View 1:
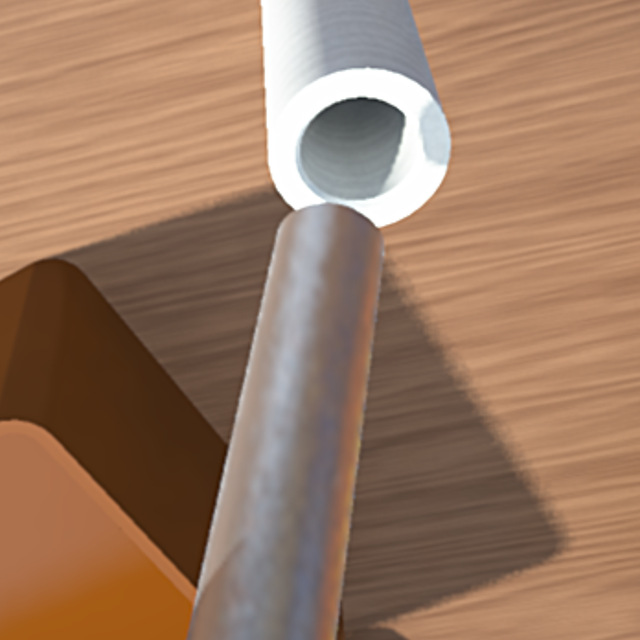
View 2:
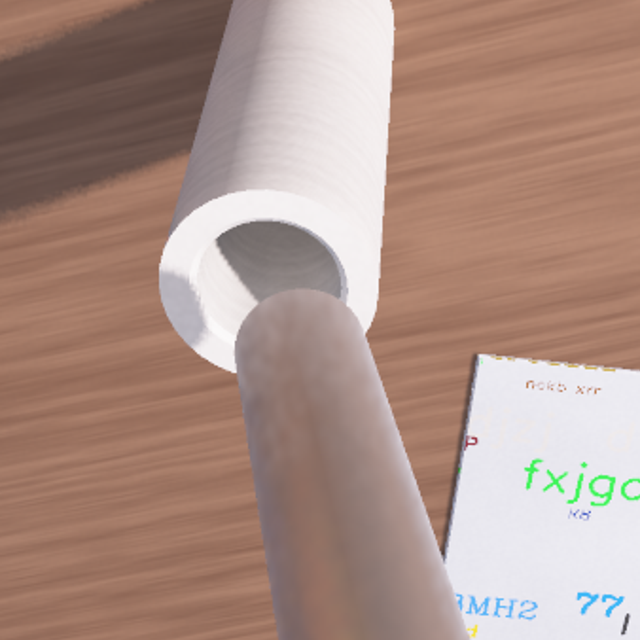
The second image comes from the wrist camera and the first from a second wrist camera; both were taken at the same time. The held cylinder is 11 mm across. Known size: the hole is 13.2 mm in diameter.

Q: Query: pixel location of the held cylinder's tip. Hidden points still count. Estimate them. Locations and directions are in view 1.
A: (332, 234)
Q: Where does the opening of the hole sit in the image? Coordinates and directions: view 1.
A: (359, 152)
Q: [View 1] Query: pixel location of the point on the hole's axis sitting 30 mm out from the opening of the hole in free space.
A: (387, 314)
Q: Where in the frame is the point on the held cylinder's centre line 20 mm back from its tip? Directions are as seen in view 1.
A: (306, 380)
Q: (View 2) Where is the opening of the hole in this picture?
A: (268, 288)
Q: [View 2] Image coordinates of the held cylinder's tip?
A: (298, 343)
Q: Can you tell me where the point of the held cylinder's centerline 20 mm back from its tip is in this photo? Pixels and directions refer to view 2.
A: (325, 450)
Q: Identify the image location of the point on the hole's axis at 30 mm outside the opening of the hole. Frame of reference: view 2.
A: (234, 490)
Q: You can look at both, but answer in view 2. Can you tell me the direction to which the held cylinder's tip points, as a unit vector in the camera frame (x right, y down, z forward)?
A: [-0.16, -0.44, 0.88]
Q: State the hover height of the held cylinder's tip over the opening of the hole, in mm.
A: 13
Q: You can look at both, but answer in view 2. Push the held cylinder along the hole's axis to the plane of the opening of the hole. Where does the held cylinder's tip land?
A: (309, 266)
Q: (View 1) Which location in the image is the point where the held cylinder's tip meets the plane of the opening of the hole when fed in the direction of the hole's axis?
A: (324, 171)
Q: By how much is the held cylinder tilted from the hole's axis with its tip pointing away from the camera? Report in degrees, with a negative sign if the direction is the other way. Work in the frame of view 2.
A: 11
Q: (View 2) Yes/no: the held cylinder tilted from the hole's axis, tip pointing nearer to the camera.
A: no
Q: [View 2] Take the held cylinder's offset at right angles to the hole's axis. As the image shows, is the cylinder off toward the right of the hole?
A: Yes
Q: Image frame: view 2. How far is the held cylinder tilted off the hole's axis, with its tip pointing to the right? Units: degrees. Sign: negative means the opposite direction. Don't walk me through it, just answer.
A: -8
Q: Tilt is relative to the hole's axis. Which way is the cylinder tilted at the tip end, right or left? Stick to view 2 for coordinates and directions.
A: Left
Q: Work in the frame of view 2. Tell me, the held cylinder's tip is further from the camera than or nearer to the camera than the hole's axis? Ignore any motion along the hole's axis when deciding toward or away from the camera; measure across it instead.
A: nearer
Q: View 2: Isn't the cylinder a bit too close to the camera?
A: Yes
